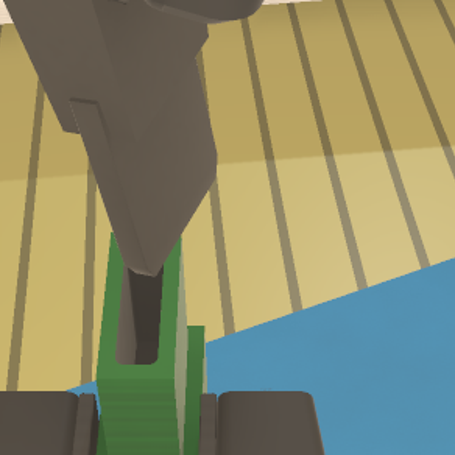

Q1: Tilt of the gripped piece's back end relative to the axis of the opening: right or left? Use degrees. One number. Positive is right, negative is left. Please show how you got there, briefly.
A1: Tip at (176, 223)
10 mm back along its center line: (145, 108)
If it were straight, that would be at (169, 106)
The difference has a component of 24.2 px left
At about 15.72 px/mm, that's 24.2 / 15.72 = 1.5 mm
Its back end leans asin(1.5 / 10) = 9° that way, so its tip points right
Answer: -9

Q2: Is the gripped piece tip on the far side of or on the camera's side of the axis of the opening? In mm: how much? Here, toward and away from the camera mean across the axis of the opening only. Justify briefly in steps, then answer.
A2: Tip at (176, 223), opening at (140, 301)
Gap along the axis ≈ 10.3 mm
Pushed straight in, it lands at (183, 322)
Its miss has a component of 24.7 px towards the camera
Scale that way ≈ 9.36 px/mm
Offset = 24.7 / 9.36 = 2.6 mm
Answer: Camera's side, 2.6 mm

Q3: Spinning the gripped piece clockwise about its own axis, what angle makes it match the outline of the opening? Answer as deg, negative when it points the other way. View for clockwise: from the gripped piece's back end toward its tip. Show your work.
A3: Across its tip, its midline runs from (166, 221) to (186, 225)
Matched to the opening, that would run from (165, 225) to (187, 222)
So it's rolled about 23° clockwise
Answer: -23

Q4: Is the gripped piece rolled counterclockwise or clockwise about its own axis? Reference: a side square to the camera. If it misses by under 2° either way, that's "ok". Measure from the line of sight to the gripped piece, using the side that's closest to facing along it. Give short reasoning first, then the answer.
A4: Across its tip, its midline runs from (166, 221) to (186, 225)
Square to the camera, that would run from (165, 226) to (187, 220)
So it's rolled about 36° clockwise
Answer: Clockwise
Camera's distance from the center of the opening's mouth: 9.3 cm
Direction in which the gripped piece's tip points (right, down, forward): [0.15, 0.60, 0.78]
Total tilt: 9°
